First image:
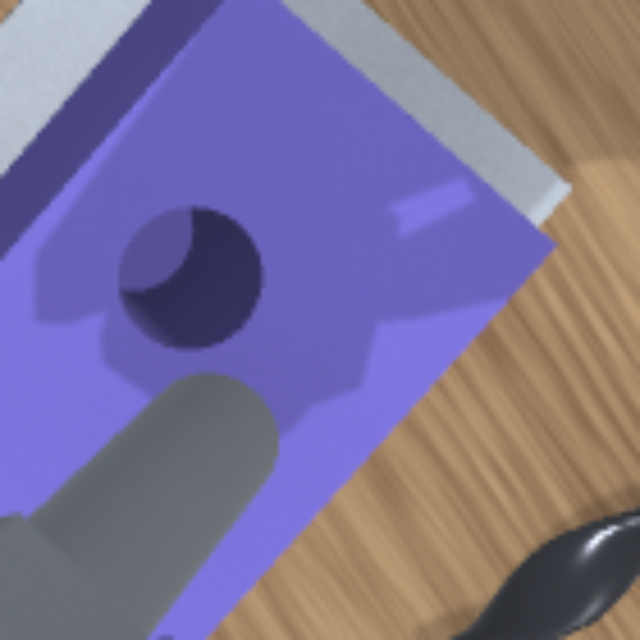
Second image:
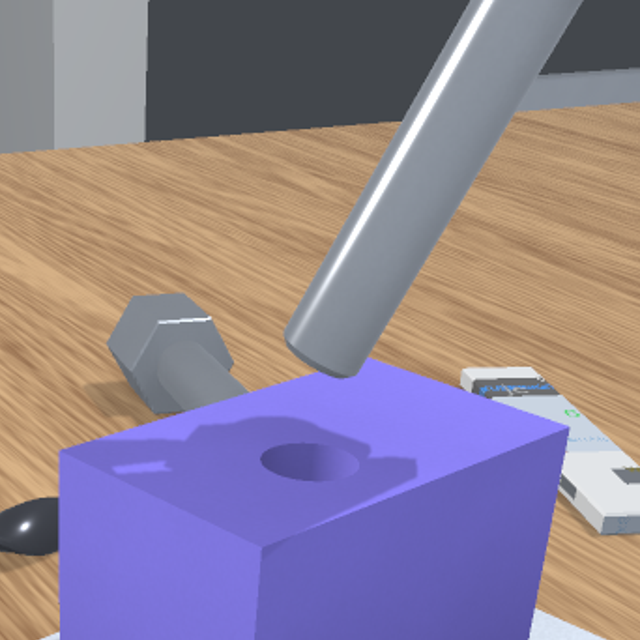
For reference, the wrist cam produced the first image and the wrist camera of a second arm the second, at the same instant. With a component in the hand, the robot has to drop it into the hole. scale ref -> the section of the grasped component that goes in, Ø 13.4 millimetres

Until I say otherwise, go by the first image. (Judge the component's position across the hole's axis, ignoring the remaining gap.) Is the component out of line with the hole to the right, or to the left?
right
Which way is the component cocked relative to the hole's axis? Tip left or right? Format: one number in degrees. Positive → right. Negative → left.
25
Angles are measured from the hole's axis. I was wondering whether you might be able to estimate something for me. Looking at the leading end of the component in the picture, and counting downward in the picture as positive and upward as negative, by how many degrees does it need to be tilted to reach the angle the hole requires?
+3°
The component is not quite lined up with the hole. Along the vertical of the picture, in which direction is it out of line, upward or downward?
Downward
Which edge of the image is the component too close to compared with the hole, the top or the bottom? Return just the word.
bottom
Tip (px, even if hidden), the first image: (214, 434)
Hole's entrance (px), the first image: (190, 279)
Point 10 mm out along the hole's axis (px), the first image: (209, 294)
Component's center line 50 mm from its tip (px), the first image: (59, 608)
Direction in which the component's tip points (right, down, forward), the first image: [0.40, -0.20, 0.90]
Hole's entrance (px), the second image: (309, 461)
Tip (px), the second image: (316, 359)
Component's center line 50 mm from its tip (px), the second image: (497, 49)
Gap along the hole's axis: 11.3 mm
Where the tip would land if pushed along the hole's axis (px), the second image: (309, 428)
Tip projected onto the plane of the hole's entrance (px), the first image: (193, 409)
